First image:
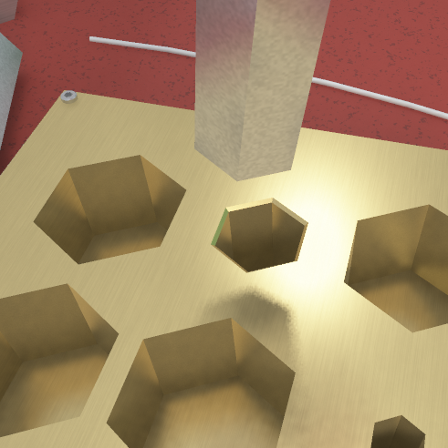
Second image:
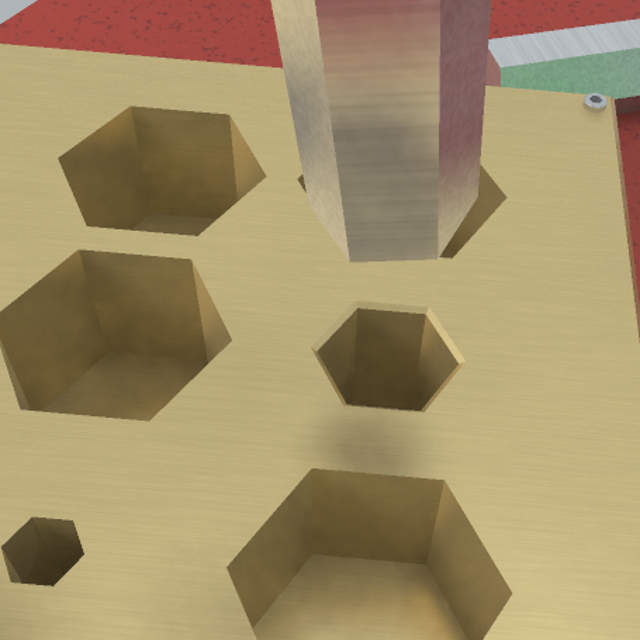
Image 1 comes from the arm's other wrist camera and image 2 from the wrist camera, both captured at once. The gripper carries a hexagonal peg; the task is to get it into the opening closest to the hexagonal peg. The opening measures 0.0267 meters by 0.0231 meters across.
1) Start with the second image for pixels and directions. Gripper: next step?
Tilt the hexagonal peg's back end 5° right and 9° away from the camera, pivoting on its lower end. Roll it 4° clockwise, as seen from its back end. Shift the hexagonal peg 2 mm right and 1 mm toward the camera. Then guide it straight in.
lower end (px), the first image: (248, 138)
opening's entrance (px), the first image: (260, 233)
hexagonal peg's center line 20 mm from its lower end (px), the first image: (256, 74)
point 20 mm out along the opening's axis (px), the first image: (257, 183)
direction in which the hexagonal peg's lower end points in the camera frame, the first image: [-0.13, 0.49, 0.86]
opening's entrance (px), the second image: (388, 354)
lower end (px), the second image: (392, 200)
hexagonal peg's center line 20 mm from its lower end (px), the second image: (387, 105)
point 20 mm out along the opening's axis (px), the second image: (395, 280)
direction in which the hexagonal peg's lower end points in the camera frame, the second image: [0.06, 0.45, 0.89]
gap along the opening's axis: 36 mm
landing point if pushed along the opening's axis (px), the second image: (379, 347)
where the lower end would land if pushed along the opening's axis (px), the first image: (254, 236)
